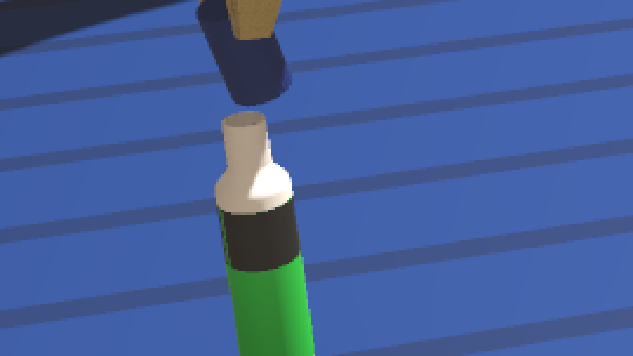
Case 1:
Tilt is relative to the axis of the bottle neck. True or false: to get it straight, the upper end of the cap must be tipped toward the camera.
False
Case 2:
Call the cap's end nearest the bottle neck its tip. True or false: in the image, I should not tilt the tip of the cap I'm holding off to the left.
False
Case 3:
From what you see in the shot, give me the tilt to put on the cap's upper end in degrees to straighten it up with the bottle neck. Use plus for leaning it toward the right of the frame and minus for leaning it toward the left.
12°
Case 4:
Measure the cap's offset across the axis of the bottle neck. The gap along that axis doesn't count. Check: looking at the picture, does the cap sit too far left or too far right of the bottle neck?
Too far right
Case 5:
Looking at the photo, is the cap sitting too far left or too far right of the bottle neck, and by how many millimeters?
Too far right, 5.2 mm
